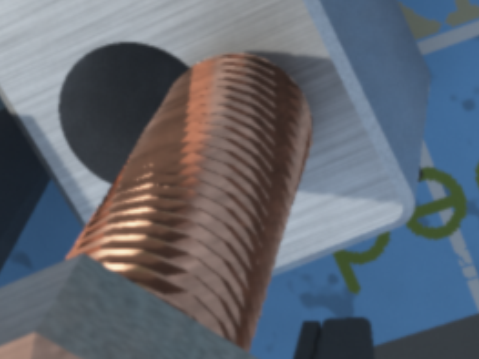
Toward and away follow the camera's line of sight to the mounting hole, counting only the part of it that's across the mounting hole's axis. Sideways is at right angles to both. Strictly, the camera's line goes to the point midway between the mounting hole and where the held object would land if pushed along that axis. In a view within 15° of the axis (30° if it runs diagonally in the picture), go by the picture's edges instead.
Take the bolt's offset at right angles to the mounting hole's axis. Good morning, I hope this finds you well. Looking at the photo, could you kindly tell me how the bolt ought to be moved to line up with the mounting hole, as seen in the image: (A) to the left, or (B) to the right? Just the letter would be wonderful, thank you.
A
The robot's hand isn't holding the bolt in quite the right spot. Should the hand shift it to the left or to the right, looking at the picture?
It should shift it to the left.
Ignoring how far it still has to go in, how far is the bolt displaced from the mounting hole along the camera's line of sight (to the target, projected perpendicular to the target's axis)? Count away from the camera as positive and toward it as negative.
-8.0 mm
